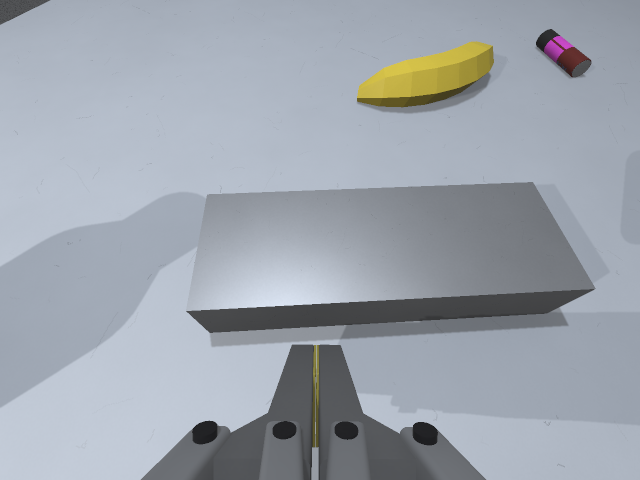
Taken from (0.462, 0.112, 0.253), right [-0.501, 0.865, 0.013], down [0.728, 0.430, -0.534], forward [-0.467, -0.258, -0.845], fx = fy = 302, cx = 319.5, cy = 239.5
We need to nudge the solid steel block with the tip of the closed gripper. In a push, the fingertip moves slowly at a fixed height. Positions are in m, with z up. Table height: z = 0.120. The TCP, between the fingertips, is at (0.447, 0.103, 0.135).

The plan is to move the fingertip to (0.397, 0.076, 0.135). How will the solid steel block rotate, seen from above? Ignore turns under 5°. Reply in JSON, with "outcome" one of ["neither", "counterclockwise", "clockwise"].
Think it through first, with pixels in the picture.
The push goes from (316, 374) to (319, 240).
In the picture, it goes mostly up.
The center of mass is at (378, 254).
The push's line passes left of the center of mass.
Pushing up, left of the center of mass, turns it clockwise.
Answer: {"outcome": "clockwise"}
